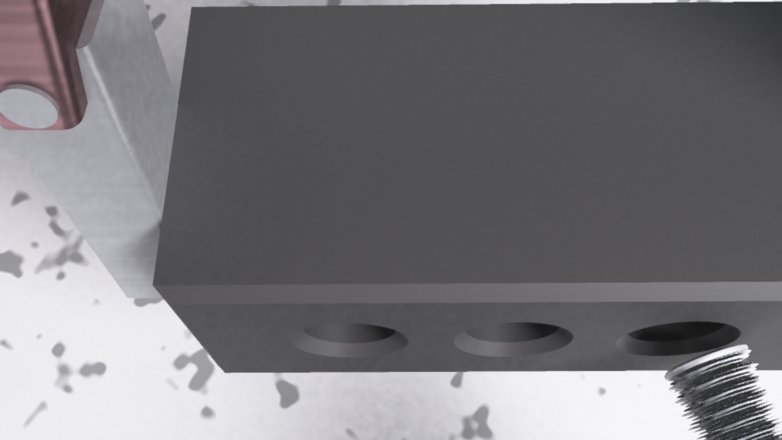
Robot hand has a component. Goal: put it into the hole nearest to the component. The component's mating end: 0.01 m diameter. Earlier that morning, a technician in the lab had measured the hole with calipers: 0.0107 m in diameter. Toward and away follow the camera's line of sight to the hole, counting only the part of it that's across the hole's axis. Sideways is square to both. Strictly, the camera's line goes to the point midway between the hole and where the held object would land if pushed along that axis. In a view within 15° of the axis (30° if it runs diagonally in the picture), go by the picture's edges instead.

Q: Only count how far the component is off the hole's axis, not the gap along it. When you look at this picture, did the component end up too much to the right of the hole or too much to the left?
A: right
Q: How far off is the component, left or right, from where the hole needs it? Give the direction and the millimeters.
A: 2.5 mm right
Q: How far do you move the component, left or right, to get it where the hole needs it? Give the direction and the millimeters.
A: 2.5 mm left
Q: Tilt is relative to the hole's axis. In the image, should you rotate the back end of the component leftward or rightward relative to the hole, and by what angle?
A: Leftward, 16°
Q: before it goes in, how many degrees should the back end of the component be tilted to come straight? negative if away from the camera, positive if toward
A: +7°
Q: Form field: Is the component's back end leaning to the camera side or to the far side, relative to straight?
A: The back end leans 7° to the far side.
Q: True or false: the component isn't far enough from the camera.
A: False
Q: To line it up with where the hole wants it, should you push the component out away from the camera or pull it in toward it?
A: Pull in
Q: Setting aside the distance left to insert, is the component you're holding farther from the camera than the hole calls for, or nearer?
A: Farther
